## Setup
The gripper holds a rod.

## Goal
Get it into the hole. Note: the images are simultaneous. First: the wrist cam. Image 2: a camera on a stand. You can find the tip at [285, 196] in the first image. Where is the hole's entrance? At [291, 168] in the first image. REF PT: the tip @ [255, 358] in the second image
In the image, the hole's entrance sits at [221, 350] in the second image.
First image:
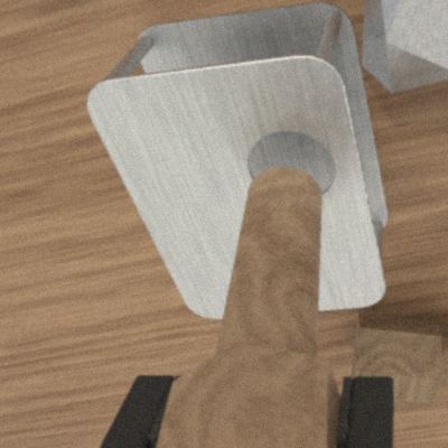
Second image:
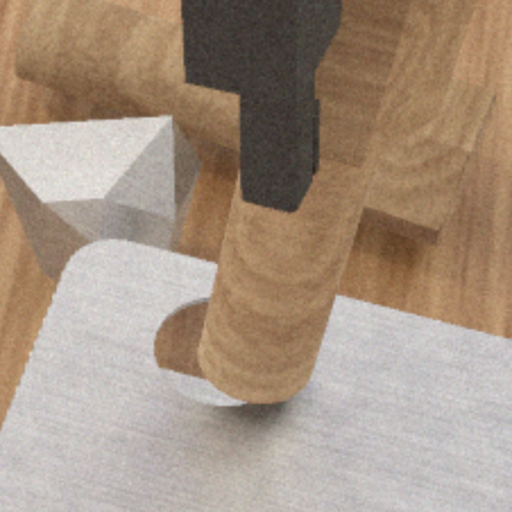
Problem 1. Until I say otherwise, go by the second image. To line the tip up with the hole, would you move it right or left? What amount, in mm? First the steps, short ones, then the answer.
Tip at [255, 358], hole at [221, 350]
Gap along the axis ≈ 4.8 mm
Pushed straight in, it lands at [252, 372]
Its miss has a component of 35.4 px right
Scale that way ≈ 4.73 px/mm
Offset = 35.4 / 4.73 = 7.5 mm
Answer: 7.5 mm left
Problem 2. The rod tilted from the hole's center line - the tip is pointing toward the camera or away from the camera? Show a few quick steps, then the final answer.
Tip at [255, 358]
50 mm back along its center line: [301, 186]
If it were straight, that would be at [292, 202]
The difference has a component of 17.4 px away from the camera
At about 4.1 px/mm, that's 17.4 / 4.1 = 4.2 mm
Its rear end leans asin(4.2 / 50) = 5° that way, so its tip points toward the camera
Answer: toward
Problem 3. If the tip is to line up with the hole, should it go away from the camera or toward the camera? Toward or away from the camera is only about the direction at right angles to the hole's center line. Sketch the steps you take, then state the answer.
The second image: tip at [255, 358], hole at [221, 350]
The first image: tip at [285, 196], hole at [291, 168]
Let g be the gap along the axis, d the offset away from the second image's camera, and s the offset to the right in the second image
s ≈ 7.5 mm
In the second image it looks -0.5 mm out along the axis: 0.6 g + 0.8 d - 0.01 s = -0.5
In the first image it looks 9.7 mm out along the axis: 0.6 g - 0.4 d + 0.69 s = 9.7
Solving: g = 4.8 mm, d = -4.1 mm
Answer: away
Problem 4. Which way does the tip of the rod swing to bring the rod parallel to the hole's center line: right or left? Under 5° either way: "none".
none
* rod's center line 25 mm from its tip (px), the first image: [279, 249]
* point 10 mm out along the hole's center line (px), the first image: [287, 186]
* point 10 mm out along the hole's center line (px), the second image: [227, 321]
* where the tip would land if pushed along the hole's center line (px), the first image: [287, 188]
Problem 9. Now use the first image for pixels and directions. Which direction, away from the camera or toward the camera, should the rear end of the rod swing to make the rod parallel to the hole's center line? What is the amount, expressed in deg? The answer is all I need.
1° away
